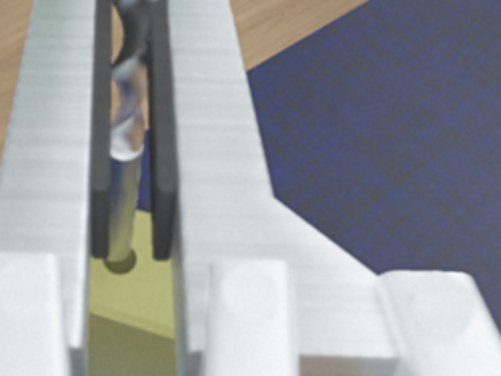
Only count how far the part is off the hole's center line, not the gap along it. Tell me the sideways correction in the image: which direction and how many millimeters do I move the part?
Right, 0.8 mm

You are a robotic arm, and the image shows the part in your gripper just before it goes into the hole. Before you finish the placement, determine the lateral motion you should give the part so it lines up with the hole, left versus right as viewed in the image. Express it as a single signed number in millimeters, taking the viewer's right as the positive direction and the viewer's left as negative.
+0.8 mm

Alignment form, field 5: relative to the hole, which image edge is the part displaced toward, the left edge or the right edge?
Left edge

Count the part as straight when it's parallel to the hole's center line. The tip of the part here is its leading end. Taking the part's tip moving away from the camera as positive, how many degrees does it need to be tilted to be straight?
-5.1°

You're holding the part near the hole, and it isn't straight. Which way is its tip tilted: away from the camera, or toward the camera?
away

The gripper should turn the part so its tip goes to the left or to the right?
So the tip goes to the right.

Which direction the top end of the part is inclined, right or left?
It is inclined to the right.

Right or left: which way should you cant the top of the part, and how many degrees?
Left, 1.7 degrees
